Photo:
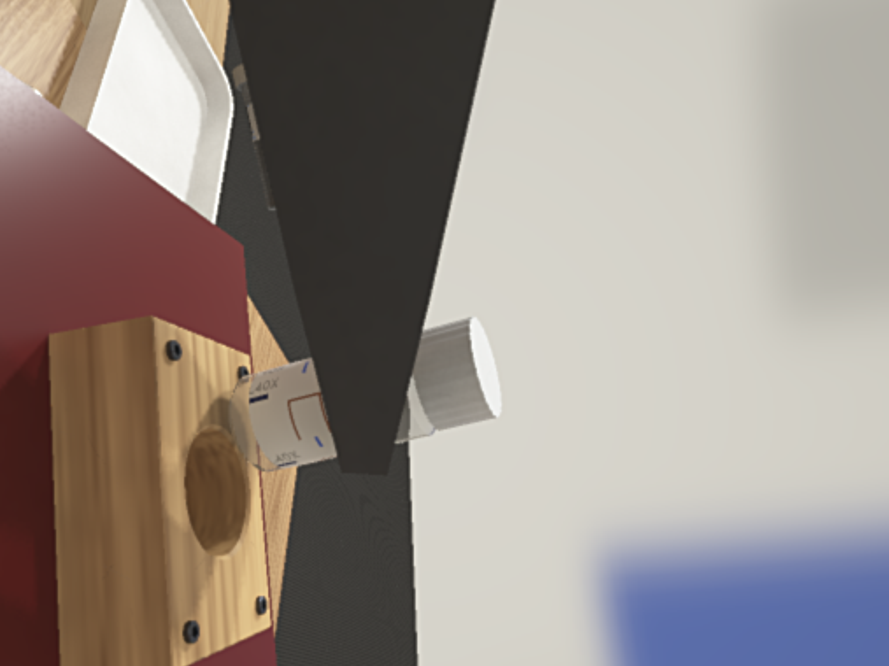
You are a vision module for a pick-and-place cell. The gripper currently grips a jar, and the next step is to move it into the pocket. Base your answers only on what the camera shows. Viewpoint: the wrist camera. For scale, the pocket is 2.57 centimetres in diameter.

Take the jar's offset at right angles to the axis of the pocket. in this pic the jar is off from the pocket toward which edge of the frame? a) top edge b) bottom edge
a
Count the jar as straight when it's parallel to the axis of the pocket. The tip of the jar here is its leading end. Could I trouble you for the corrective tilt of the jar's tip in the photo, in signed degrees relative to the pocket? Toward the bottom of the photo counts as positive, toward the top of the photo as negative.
-4.9°
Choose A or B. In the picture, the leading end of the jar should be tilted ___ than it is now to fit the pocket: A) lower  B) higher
B
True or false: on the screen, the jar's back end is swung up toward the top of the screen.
True
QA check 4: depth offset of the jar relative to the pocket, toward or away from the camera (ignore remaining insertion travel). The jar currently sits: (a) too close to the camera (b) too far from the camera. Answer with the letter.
b
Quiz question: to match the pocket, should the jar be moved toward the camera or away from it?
Toward it
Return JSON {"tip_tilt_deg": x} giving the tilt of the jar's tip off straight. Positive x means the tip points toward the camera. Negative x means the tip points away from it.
{"tip_tilt_deg": -5.8}
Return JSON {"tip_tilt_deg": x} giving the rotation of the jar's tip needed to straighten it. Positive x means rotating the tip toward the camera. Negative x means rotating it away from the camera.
{"tip_tilt_deg": 5.8}
